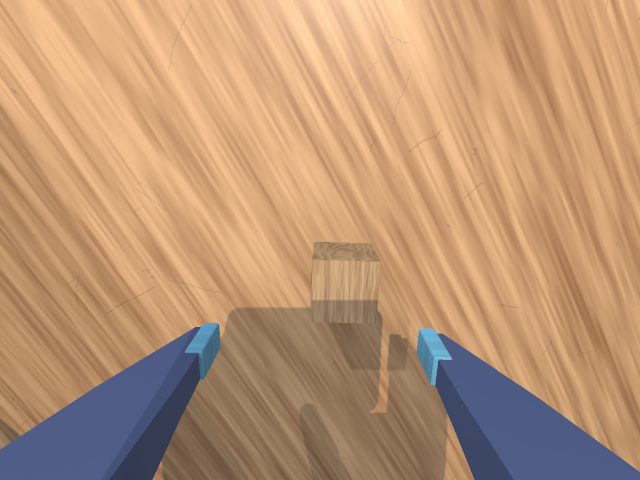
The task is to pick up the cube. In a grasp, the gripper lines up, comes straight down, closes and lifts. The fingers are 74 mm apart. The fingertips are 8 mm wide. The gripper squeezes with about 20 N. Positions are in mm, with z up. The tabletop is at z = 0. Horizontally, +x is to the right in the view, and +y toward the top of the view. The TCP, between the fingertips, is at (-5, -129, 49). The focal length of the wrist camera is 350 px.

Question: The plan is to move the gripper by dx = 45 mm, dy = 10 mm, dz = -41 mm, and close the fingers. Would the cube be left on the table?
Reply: Yes.

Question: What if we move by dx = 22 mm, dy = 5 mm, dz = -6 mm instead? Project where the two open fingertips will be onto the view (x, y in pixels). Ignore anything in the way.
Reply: (279, 316) and (469, 321)

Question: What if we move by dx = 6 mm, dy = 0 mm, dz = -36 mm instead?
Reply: (254, 295) and (410, 299)
